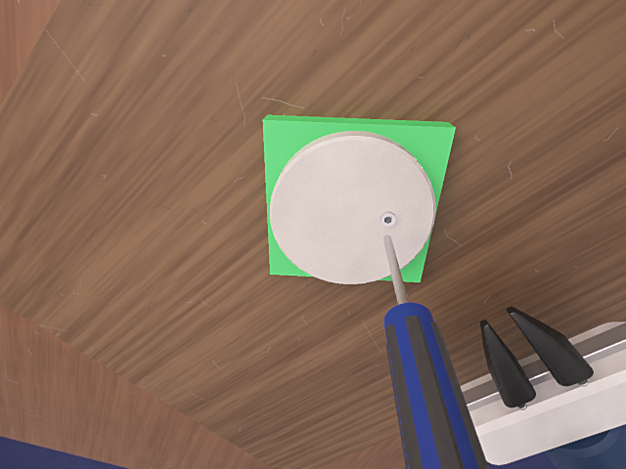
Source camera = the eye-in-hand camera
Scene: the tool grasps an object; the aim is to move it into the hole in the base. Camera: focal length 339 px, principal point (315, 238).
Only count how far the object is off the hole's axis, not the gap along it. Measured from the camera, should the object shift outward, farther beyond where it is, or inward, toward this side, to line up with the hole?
Inward

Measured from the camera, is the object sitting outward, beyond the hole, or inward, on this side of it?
Outward

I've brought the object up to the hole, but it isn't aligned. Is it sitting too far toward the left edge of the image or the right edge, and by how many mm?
The left edge, 2.9 mm

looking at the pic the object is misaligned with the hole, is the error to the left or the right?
to the left
